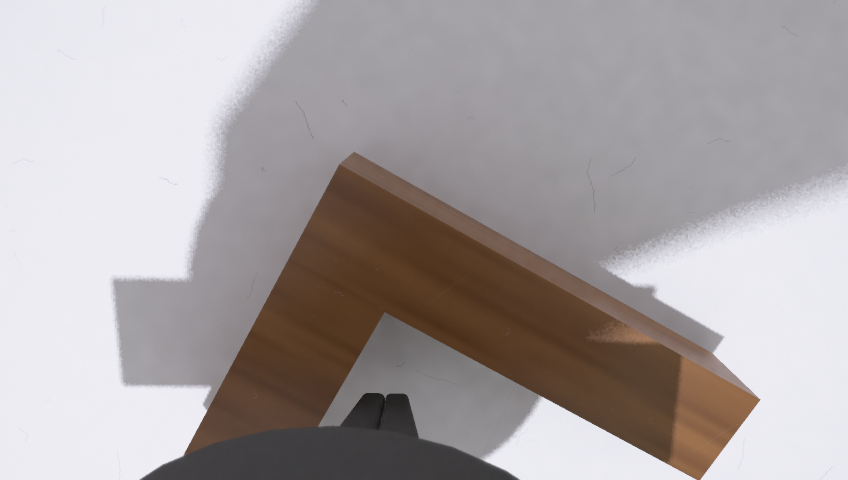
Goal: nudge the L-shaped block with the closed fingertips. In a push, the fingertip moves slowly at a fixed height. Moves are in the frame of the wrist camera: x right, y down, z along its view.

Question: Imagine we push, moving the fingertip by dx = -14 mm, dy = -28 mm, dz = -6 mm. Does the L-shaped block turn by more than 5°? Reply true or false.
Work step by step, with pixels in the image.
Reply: The push goes from (385, 403) to (321, 284).
In the image, it goes mostly up.
The center of mass is at (436, 332). Projected to the push's height, it's at (436, 325).
The push's line passes left of the center of mass.
Pushing up, left of the center of mass, turns it clockwise.
Answer: true
